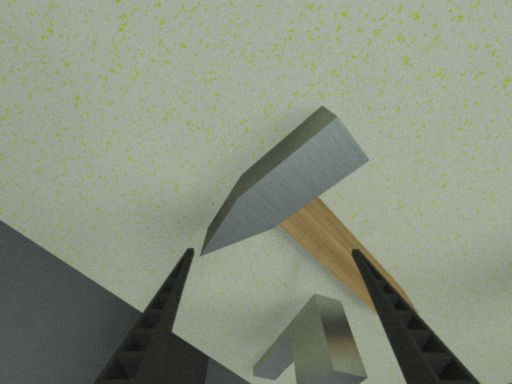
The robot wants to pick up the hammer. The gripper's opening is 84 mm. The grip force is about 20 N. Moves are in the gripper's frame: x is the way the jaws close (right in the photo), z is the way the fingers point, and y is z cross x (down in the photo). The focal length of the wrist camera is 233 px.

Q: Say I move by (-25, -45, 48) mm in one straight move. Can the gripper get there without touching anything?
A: No

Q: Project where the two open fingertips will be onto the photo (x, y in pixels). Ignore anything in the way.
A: (162, 139) and (298, 140)
